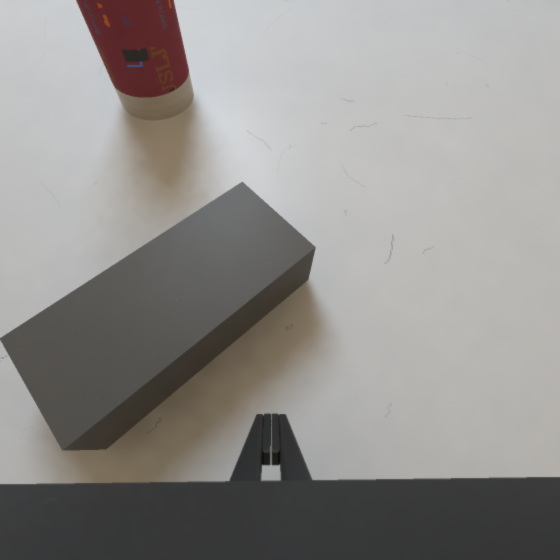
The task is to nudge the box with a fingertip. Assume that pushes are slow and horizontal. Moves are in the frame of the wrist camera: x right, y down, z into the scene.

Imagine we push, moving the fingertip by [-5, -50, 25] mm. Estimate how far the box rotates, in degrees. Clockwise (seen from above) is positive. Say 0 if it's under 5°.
-15

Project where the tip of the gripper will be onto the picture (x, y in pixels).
[259, 267]

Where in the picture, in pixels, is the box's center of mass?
[180, 304]
